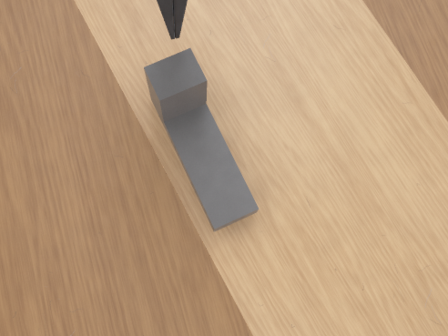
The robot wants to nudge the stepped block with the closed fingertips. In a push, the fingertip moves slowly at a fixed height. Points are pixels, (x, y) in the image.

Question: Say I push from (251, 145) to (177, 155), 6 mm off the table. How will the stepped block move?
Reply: It slides, and turns clockwise by about 45° (seen from above).
